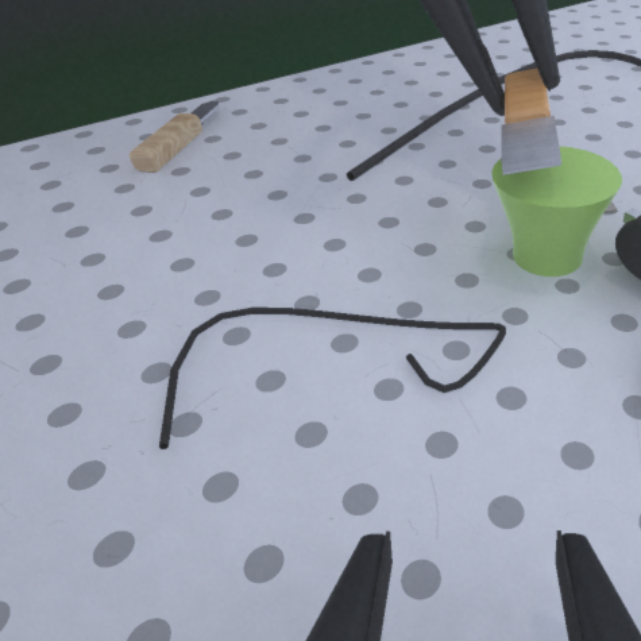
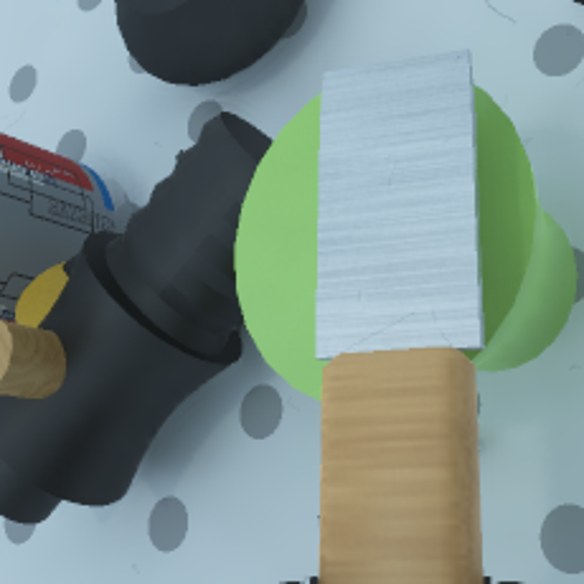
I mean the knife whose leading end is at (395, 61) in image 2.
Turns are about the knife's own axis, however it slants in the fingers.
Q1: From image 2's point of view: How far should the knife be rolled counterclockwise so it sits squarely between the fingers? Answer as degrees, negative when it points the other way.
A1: -19.4
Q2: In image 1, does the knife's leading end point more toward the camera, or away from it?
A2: Toward
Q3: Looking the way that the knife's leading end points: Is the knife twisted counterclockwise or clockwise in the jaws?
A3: Counterclockwise
